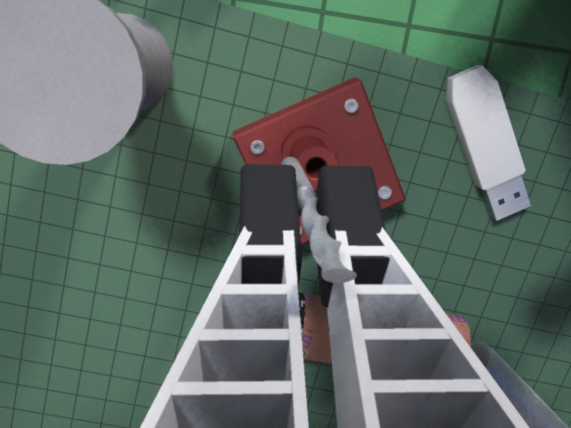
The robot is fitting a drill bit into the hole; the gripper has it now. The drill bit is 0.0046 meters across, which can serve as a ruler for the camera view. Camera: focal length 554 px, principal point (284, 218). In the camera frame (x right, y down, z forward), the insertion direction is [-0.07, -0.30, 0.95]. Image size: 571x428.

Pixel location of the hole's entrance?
(316, 168)
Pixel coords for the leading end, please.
(290, 165)
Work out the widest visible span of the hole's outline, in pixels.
21 px
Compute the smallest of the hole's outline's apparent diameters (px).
20 px
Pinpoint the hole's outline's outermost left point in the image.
(306, 168)
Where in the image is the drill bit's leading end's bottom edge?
(290, 173)
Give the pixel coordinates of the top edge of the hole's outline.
(316, 158)
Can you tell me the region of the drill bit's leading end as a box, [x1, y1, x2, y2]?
[282, 158, 297, 172]
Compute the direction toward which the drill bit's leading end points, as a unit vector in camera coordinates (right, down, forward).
[-0.08, -0.30, 0.95]
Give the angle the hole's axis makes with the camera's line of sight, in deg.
14 degrees
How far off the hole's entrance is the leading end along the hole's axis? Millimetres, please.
Hard to tell from nearly end-on: roughly 0 to 13 mm. A side view would settle it.
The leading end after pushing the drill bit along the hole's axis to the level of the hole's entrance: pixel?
(289, 164)
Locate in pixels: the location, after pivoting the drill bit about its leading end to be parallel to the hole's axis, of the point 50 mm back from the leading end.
(313, 232)
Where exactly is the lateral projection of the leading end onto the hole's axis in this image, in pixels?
(317, 170)
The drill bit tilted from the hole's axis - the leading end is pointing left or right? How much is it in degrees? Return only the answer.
left, 1 degree
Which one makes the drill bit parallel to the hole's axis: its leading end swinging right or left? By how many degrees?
right, 1 degree
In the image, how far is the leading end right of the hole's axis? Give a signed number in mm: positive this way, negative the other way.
-6.7
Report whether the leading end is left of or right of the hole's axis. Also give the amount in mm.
left, 6.7 mm
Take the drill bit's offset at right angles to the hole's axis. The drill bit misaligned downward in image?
No
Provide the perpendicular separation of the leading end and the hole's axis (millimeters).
6.8 mm
